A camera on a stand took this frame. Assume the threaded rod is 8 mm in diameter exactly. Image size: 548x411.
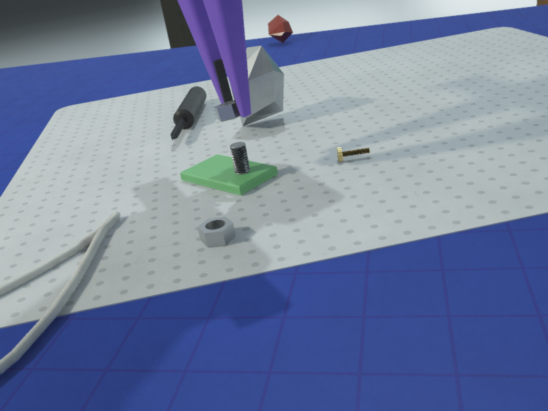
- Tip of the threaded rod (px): (237, 144)
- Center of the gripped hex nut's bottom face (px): (232, 117)
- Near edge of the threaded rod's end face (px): (238, 147)
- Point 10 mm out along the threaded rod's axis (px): (233, 124)
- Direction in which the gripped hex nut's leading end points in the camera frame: [0.29, 0.91, 0.31]
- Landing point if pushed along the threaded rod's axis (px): (237, 144)
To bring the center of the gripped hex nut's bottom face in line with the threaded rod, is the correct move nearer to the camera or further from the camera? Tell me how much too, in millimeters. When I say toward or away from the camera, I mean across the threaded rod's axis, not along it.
0.0 mm
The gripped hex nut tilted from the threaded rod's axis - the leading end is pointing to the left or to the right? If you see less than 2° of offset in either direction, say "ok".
Right
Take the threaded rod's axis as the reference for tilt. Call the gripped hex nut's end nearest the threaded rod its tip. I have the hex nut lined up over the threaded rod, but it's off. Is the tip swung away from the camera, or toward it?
Toward the camera.
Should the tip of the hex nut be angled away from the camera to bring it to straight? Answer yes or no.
yes
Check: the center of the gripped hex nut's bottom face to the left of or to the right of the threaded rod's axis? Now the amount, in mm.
0.1 mm left
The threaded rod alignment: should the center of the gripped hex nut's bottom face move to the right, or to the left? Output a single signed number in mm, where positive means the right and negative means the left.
0.1
